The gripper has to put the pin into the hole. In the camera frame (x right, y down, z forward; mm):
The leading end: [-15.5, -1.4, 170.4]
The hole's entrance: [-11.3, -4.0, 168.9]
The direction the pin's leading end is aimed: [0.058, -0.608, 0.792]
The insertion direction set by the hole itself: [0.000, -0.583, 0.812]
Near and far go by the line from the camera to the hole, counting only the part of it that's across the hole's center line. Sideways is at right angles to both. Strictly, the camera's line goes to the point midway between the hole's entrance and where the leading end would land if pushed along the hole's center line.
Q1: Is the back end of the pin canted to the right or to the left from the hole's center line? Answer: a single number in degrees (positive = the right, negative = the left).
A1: -3
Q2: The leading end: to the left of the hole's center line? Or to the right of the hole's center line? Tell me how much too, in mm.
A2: left, 3.8 mm
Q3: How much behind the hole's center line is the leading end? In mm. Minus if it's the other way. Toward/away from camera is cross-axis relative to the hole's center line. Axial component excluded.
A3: 3.5
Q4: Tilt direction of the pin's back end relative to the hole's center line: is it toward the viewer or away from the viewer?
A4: away
